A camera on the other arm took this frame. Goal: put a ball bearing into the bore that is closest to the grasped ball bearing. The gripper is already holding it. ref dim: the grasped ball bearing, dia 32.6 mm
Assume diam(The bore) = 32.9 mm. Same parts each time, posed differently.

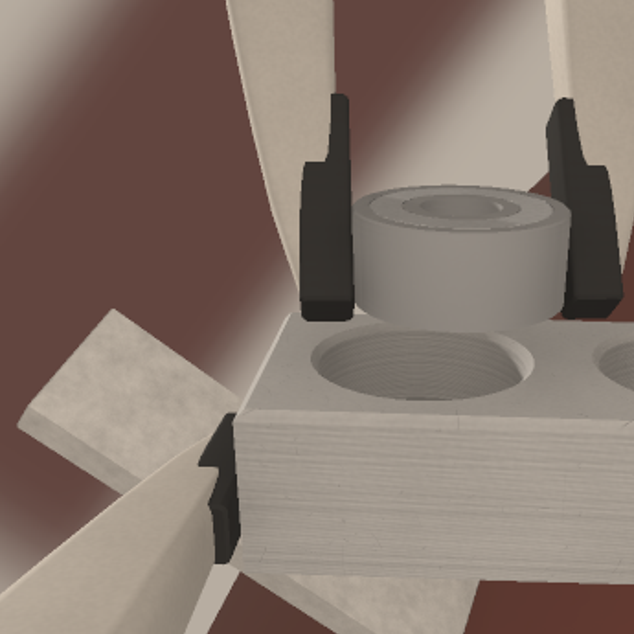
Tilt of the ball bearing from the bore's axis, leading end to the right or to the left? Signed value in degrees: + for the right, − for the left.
0
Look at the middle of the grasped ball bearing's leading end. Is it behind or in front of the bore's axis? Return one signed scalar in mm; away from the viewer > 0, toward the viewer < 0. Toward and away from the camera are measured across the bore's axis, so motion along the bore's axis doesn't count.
2

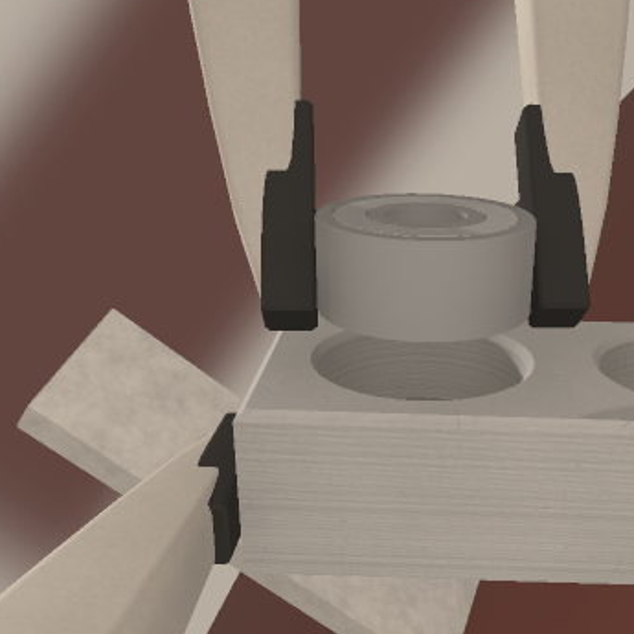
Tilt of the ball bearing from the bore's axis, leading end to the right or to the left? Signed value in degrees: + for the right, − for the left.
0
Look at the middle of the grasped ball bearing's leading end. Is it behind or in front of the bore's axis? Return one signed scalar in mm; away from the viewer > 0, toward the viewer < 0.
0

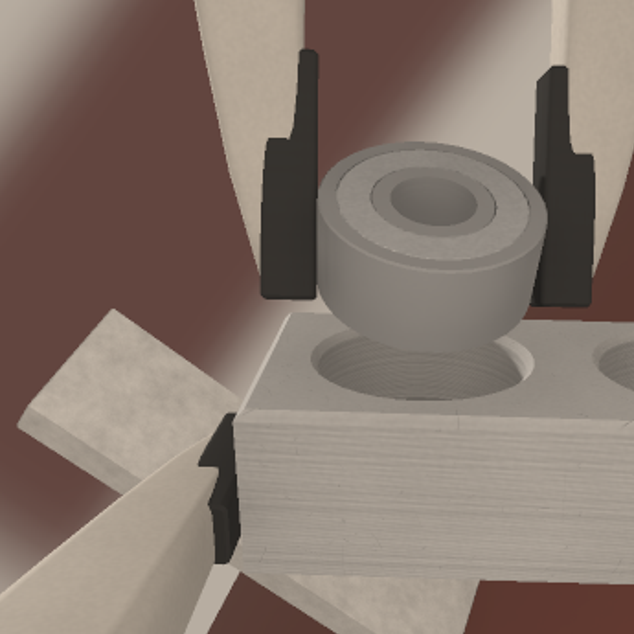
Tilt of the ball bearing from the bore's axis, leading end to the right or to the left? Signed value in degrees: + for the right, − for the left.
-4
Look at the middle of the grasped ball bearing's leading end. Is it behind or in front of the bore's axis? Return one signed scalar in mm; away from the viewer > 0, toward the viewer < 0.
0

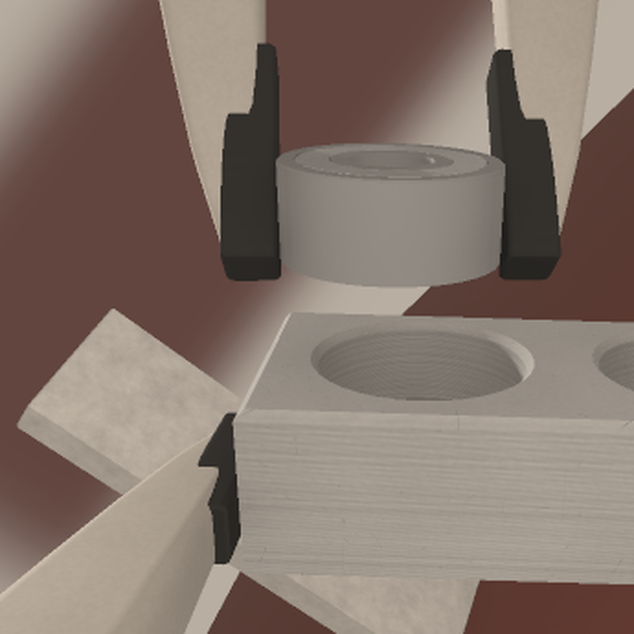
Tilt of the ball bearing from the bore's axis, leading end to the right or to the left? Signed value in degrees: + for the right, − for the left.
0
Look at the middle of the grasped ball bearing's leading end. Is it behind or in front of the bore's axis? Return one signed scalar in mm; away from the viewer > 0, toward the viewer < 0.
-1

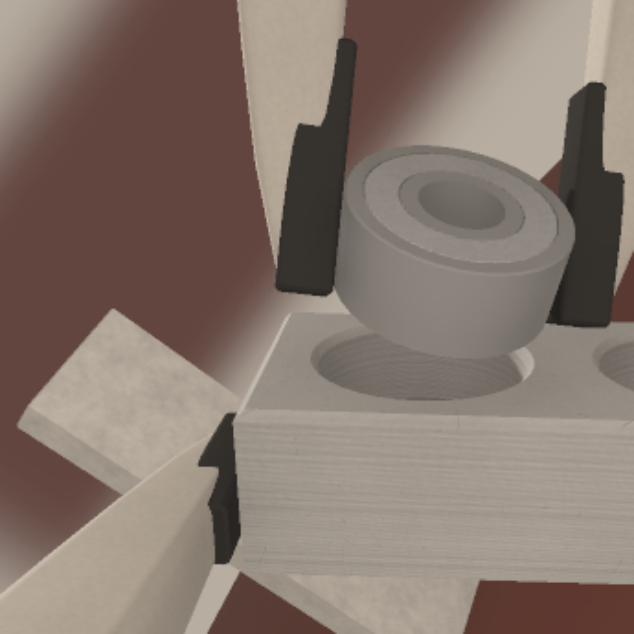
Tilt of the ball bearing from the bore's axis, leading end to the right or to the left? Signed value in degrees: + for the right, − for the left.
-10
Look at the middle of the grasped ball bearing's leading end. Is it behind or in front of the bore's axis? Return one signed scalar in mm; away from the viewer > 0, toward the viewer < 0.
-4
